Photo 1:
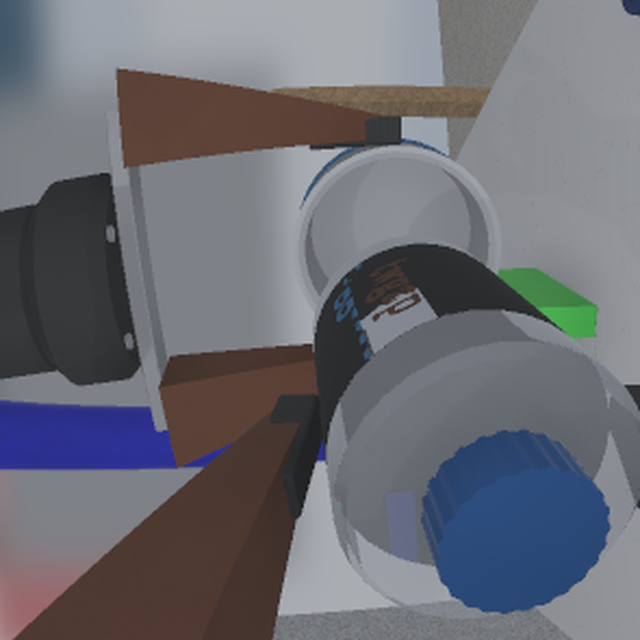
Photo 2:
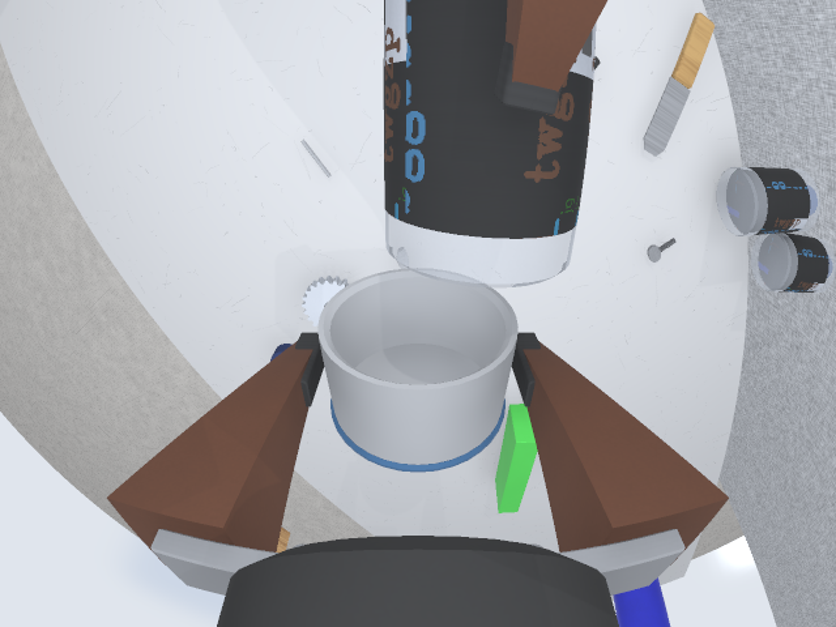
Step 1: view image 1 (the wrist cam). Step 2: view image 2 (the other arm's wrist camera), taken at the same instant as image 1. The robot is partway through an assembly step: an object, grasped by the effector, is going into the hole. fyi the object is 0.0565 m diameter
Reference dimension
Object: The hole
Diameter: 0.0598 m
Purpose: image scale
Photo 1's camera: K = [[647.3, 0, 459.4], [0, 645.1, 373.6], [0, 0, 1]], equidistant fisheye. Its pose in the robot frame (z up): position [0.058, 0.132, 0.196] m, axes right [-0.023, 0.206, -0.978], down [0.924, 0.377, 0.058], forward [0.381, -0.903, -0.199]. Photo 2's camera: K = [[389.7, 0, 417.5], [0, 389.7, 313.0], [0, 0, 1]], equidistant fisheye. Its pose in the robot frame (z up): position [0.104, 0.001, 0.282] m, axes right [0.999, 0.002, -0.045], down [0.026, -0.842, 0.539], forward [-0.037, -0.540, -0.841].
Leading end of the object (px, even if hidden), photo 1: [409, 329]
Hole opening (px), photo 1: [398, 250]
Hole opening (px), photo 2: [417, 316]
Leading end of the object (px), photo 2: [478, 249]
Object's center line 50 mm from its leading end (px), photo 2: [488, 82]
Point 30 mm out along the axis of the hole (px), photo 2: [417, 234]
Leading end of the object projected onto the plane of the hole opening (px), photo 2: [472, 315]
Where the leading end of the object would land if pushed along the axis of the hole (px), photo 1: [403, 305]

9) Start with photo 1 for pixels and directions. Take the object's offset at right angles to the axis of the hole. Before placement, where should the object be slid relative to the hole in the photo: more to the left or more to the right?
It should be slid more to the left.

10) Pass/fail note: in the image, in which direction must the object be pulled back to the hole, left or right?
Left

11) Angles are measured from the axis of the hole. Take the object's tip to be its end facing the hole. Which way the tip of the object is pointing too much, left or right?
It points too much to the left.

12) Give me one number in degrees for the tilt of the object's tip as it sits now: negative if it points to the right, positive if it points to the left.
+5°

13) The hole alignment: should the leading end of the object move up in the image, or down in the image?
Up

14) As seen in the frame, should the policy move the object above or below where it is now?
Above

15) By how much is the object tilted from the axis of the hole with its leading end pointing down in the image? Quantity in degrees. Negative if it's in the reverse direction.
-1

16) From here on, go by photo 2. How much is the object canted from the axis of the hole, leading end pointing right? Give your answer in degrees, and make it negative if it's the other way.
0
